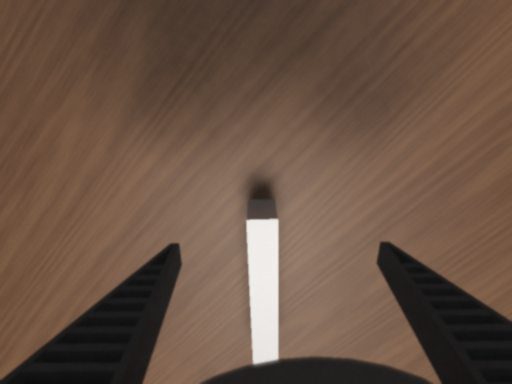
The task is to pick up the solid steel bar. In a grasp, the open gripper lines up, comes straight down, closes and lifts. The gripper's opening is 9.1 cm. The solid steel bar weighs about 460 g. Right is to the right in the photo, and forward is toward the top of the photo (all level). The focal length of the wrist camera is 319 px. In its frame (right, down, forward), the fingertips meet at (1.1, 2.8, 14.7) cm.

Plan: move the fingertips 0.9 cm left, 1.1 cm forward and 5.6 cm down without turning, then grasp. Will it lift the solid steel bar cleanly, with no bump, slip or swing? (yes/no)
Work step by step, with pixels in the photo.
Open fingertips: (184, 185) and (334, 184)
Their height above the table: 0.7 cm
Way in: clear.
Between the pads: nothing. They close 0.6 cm to the side of it.
Answer: no
